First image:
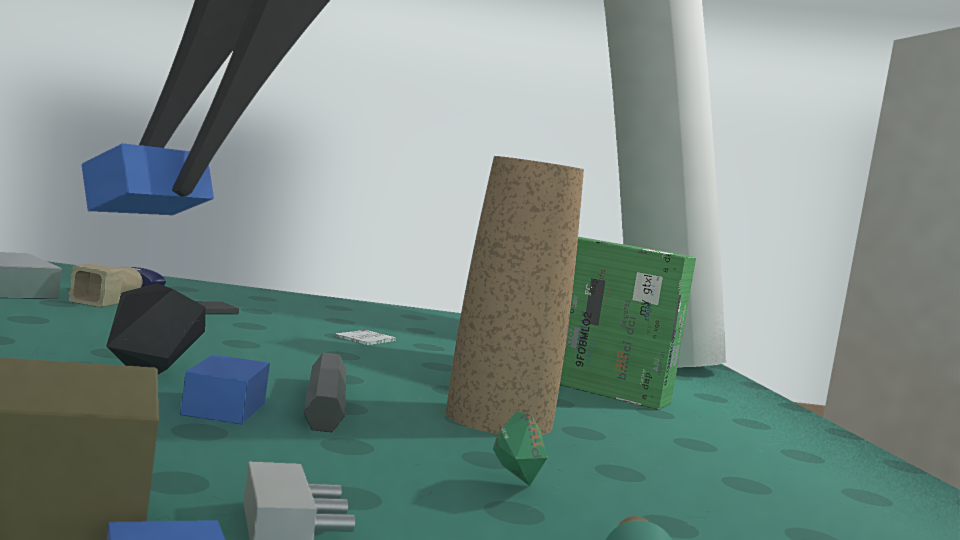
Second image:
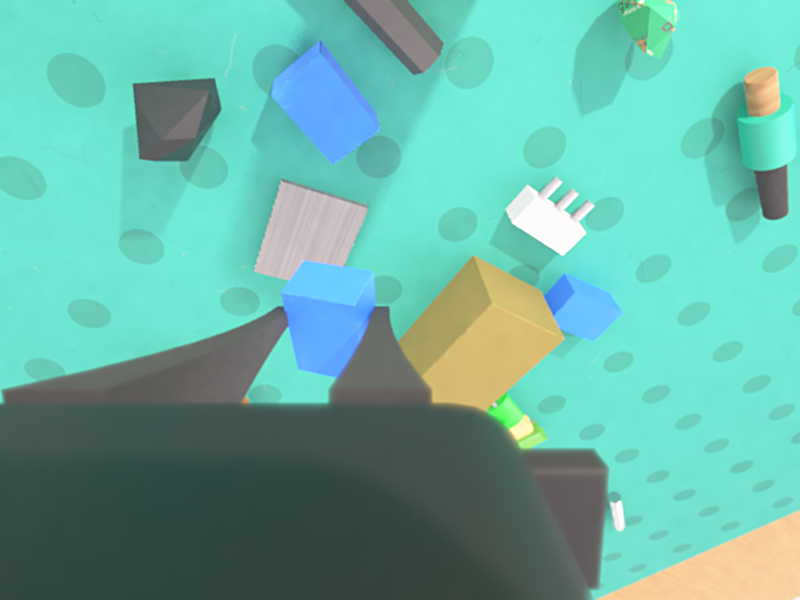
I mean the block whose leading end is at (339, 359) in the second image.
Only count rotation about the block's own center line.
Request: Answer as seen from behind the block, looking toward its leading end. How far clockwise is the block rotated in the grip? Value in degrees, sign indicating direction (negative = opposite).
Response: +16
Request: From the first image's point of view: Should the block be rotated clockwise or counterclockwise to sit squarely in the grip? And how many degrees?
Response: Clockwise, 16°
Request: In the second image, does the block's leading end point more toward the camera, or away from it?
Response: Away
